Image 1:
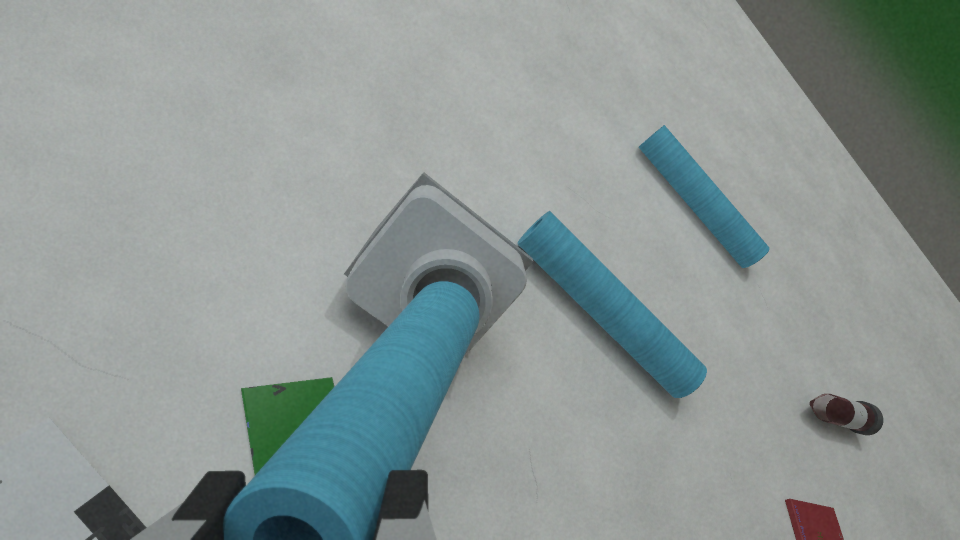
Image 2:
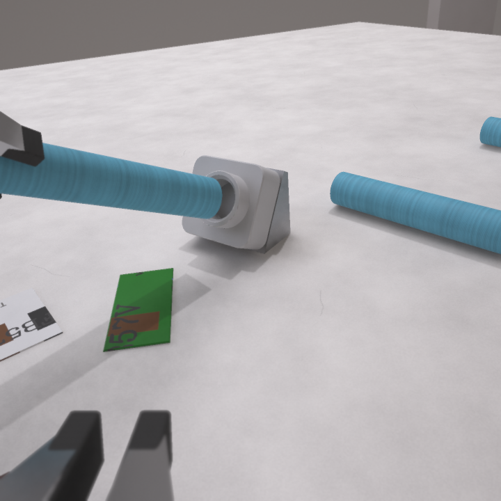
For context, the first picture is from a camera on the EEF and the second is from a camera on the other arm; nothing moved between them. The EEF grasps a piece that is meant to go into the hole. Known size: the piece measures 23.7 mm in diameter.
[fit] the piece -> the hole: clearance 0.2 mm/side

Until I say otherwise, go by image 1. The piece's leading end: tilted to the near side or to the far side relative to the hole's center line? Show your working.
Leading end at [445, 314]
50 mm back along its center line: [406, 374]
If it were straight, that would be at [438, 388]
The difference has a component of 10.4 px to the near side
At about 3.35 px/mm, that's 10.4 / 3.35 = 3.1 mm
Its tail end leans asin(3.1 / 50) = 4° that way, so its leading end points to the far side
Final answer: far side

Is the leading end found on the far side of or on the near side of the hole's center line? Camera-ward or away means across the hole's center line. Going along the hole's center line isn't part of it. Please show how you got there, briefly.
Image 1: leading end at [445, 314], hole at [446, 302]
Image 2: leading end at [208, 198], hole at [216, 198]
Let g be the gap along the axis, d the offset away from image 1's camera, and s the offset to the right in image 1
s ≈ 0.1 mm
In image 1 it looks 4.3 mm out along the axis: 0.38 g + 0.93 d = 4.3
In image 2 it looks 4.7 mm out along the axis: 0.62 g - 0.43 d - 0.66 s = 4.7
Solving: g = 8.5 mm, d = 1.2 mm
Final answer: far side

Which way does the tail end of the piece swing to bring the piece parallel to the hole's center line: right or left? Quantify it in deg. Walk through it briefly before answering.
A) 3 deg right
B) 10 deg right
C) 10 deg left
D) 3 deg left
Leading end at [445, 314]
50 mm back along its center line: [406, 374]
If it were straight, that would be at [438, 388]
The difference has a component of 33.7 px left
At about 3.79 px/mm, that's 33.7 / 3.79 = 8.9 mm
Its tail end leans asin(8.9 / 50) = 10° that way, so its leading end points right
Final answer: B

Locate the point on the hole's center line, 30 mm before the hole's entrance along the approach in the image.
[442, 338]

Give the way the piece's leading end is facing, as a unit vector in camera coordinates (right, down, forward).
[0.15, -0.24, 0.96]

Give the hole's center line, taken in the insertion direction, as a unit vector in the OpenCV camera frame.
[-0.02, -0.32, 0.95]

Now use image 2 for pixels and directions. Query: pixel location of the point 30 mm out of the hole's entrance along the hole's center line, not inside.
[182, 190]

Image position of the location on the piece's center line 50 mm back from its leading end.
[131, 185]

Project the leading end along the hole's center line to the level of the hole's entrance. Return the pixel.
[217, 200]

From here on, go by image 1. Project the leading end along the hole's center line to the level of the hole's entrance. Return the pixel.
[446, 305]

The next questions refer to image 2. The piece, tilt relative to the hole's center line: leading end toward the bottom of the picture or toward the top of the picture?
up

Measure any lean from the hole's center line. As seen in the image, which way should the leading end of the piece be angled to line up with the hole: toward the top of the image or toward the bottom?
bottom
